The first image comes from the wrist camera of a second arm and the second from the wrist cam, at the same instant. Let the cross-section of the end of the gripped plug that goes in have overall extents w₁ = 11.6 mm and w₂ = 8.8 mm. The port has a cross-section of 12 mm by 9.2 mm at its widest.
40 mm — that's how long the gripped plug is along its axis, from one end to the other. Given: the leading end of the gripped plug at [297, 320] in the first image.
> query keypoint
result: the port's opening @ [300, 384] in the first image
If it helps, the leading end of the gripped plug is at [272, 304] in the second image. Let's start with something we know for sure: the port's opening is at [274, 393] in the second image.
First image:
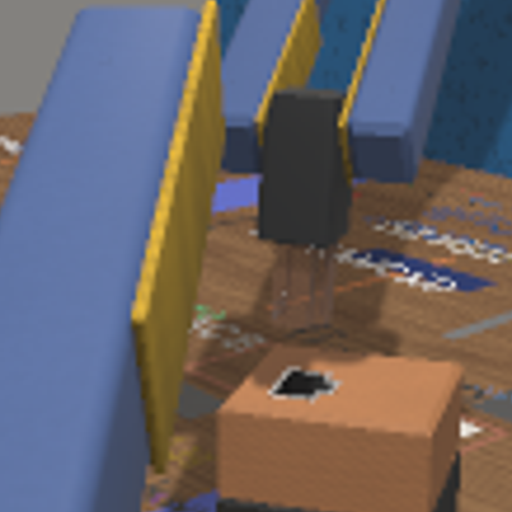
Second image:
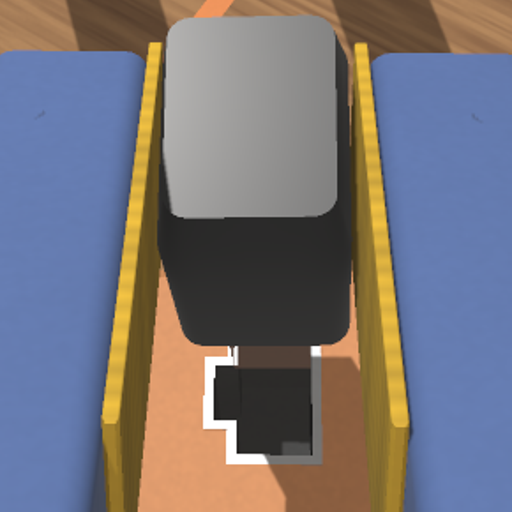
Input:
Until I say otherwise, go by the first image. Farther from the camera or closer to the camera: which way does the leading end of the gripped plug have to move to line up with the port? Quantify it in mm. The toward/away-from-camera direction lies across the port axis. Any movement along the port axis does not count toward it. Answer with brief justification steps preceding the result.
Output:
The first image: lower end at [297, 320], port at [300, 384]
The second image: lower end at [272, 304], port at [274, 393]
Let g be the gap along the axis, d the offset away from the first image's camera, and s the offset to the right in the first image
s ≈ -0.8 mm
In the first image it looks 11.1 mm out along the axis: 0.93 g + 0.37 d = 11.1
In the second image it looks 7.7 mm out along the axis: 0.34 g - 0.92 d - 0.22 s = 7.7
Solving: g = 13.2 mm, d = -3.3 mm
Answer: 3.3 mm farther
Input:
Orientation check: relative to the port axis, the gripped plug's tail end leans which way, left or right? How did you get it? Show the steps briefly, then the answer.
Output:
Lower end at [297, 320]
30 mm back along its center line: [309, 150]
If it were straight, that would be at [301, 152]
The difference has a component of 8.5 px right
At about 5.9 px/mm, that's 8.5 / 5.9 = 1.4 mm
Its tail end leans asin(1.4 / 30) = 3° that way, so its lower end points left
Answer: right
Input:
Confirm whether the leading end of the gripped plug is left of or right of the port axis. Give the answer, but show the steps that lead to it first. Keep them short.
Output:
Lower end at [297, 320], port at [300, 384]
Gap along the axis ≈ 13.2 mm
Pushed straight in, it lands at [295, 391]
Its miss has a component of 4.6 px left
Scale that way ≈ 5.63 px/mm
Offset = 4.6 / 5.63 = 0.8 mm
Answer: left
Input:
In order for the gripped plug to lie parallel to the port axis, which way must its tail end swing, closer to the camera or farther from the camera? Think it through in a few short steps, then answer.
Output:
If it were straight, the gripped plug would be seen about 71° from end-on
It's seen about 75° from end-on
Its tail end leans 75 - 71 = 4° farther from the camera, so its lower end points closer to the camera
Answer: closer
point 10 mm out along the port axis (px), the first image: [301, 332]
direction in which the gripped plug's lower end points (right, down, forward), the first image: [-0.07, 0.99, 0.09]
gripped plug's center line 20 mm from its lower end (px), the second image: [263, 223]
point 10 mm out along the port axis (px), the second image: [273, 354]
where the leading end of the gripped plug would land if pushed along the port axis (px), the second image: [274, 358]
